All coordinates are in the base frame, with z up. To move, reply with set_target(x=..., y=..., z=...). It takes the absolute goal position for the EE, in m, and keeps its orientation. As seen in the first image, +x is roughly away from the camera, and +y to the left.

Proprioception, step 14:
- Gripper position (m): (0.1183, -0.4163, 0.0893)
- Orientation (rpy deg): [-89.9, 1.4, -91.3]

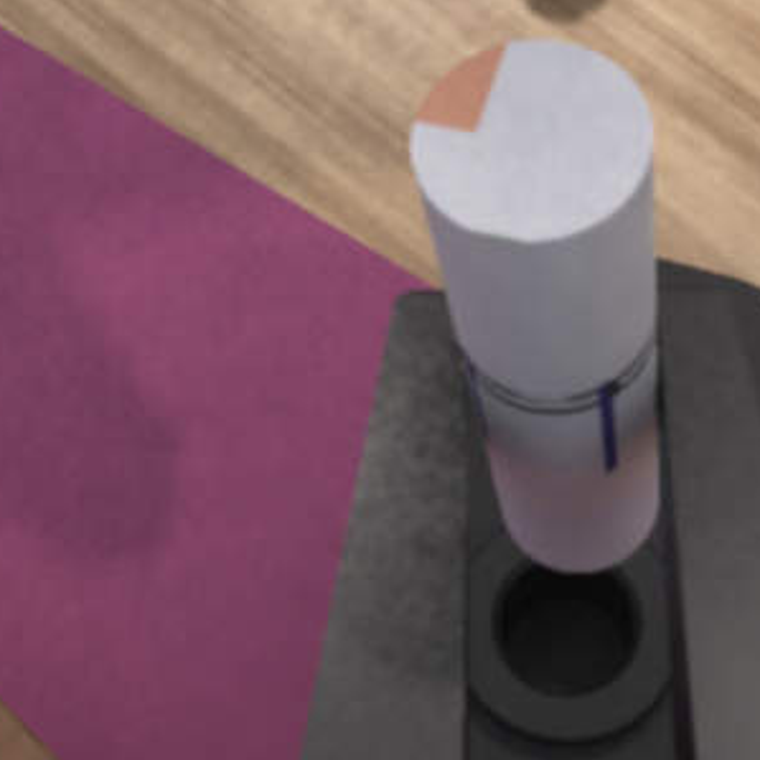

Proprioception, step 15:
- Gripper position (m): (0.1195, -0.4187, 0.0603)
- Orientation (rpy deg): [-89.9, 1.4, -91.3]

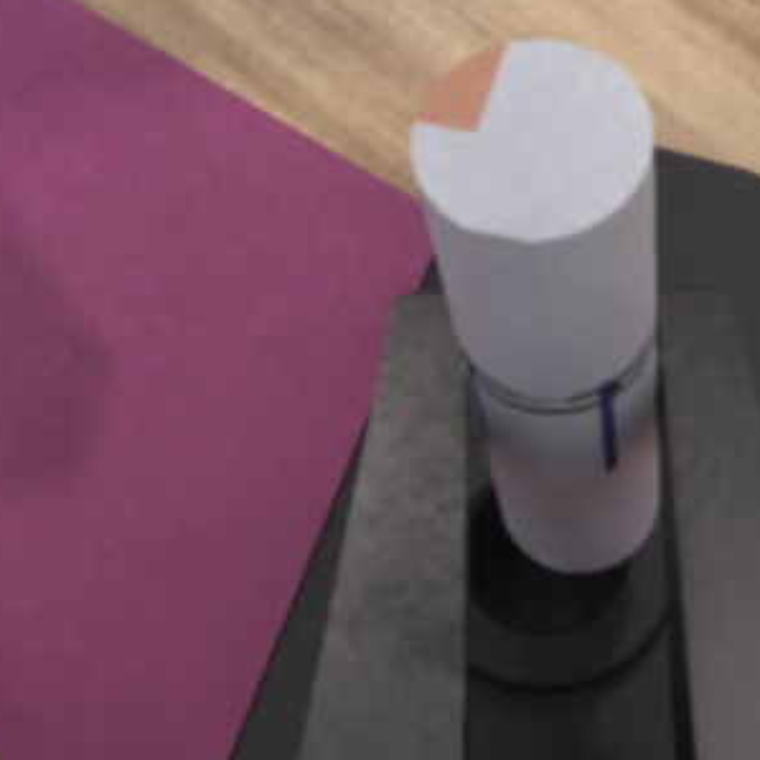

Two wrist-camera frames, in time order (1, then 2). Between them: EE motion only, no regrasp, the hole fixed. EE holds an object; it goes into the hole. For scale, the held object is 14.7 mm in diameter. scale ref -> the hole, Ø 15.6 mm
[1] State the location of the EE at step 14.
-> (0.1183, -0.4163, 0.0893)

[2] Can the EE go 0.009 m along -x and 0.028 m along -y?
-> set_target(x=0.1105, y=-0.4467, z=0.0603)

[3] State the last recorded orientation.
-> [-89.9, 1.4, -91.3]
